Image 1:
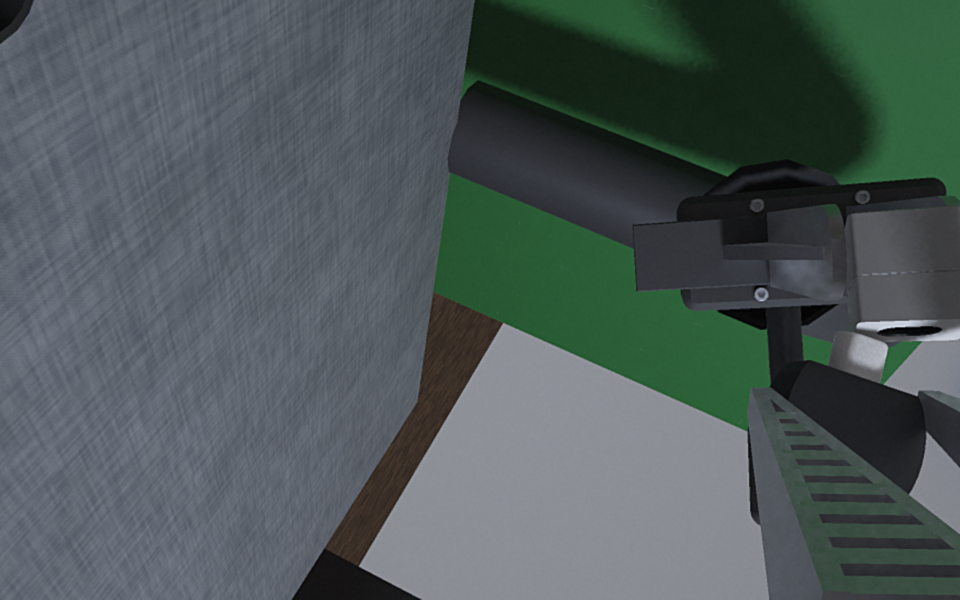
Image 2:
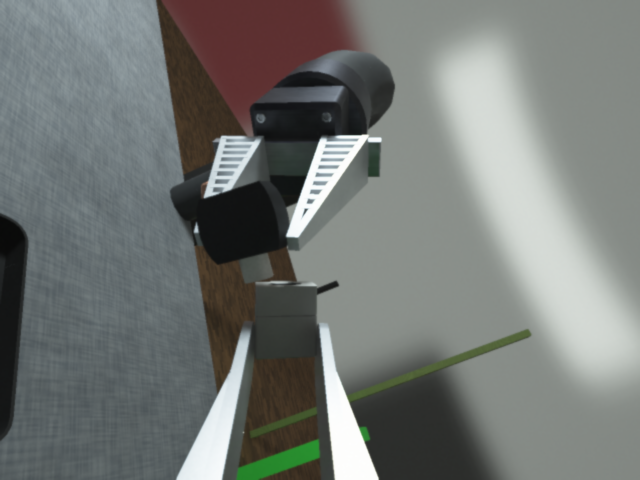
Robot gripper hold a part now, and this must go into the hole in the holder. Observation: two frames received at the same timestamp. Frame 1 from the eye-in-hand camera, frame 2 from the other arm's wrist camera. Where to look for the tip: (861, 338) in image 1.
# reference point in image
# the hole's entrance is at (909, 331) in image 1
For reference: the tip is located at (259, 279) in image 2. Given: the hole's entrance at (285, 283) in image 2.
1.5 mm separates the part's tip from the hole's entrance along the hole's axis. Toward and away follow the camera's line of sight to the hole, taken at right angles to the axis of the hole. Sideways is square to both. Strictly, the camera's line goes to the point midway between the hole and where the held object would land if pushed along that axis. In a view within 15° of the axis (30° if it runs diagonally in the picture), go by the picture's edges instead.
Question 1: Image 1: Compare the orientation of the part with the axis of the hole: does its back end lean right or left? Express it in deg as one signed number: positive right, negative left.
-16

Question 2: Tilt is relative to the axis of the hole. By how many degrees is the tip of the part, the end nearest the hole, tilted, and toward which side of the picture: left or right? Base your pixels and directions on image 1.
16° to the right

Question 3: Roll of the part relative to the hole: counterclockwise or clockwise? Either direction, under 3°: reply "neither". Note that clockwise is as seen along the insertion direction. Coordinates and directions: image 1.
Clockwise

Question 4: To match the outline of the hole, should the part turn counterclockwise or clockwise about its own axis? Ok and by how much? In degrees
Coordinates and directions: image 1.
Counterclockwise, 27°

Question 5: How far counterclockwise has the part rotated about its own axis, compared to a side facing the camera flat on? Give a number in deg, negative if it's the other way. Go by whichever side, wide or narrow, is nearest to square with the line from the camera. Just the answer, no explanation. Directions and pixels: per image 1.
-30

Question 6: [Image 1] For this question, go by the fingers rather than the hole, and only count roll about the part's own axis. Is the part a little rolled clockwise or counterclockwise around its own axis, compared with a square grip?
Clockwise

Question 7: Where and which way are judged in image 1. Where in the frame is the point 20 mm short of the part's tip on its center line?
(840, 431)

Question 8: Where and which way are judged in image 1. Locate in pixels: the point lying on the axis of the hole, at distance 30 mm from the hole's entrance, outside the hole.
(925, 480)

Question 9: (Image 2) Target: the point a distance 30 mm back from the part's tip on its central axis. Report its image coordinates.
(236, 196)

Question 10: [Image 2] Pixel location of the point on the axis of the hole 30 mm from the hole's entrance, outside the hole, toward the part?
(286, 199)

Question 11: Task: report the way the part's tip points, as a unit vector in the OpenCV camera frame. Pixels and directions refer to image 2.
[0.26, 0.96, 0.06]

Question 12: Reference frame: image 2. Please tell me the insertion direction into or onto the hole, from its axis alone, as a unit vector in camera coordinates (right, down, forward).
[-0.01, 1.00, -0.02]

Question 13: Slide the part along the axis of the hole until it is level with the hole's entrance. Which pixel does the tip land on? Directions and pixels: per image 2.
(259, 283)

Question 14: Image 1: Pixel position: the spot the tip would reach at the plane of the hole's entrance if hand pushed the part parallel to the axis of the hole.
(861, 332)
